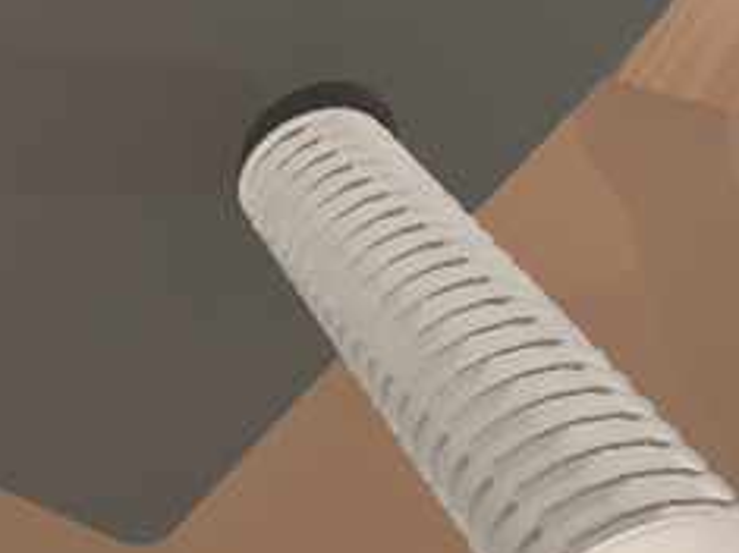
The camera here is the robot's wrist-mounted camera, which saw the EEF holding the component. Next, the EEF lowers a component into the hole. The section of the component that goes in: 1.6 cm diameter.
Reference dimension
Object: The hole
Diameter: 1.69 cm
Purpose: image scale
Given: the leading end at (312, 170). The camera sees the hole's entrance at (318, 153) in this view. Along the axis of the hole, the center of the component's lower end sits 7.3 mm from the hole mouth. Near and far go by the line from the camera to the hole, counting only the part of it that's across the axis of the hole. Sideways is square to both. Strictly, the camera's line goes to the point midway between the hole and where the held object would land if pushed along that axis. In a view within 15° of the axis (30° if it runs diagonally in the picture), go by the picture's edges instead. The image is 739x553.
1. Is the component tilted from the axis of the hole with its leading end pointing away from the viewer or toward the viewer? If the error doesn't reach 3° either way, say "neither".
Toward

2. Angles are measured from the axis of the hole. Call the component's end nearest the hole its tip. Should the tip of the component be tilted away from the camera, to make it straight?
Yes

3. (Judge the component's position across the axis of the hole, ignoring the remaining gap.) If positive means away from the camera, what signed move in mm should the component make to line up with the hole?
+4.0 mm

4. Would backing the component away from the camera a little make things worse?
No
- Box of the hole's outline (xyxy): [239, 81, 397, 220]
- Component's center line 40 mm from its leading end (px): (545, 460)
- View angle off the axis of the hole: 35°
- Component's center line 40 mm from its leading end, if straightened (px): (539, 414)
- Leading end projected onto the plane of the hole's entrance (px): (284, 140)
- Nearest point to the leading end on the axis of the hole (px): (347, 184)
